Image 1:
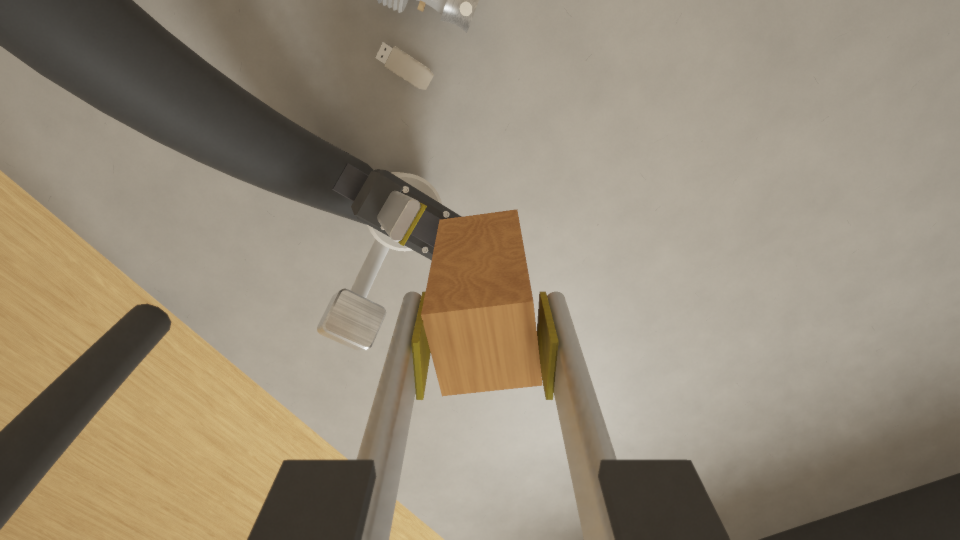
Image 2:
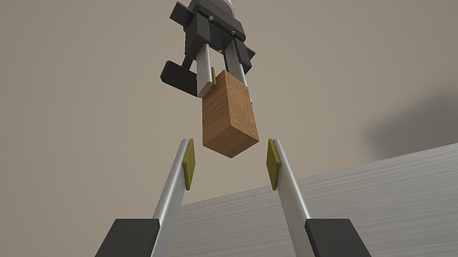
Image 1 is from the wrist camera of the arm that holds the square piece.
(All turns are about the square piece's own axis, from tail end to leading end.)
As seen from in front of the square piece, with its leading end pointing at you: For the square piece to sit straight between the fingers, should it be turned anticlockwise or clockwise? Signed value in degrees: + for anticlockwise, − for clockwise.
8
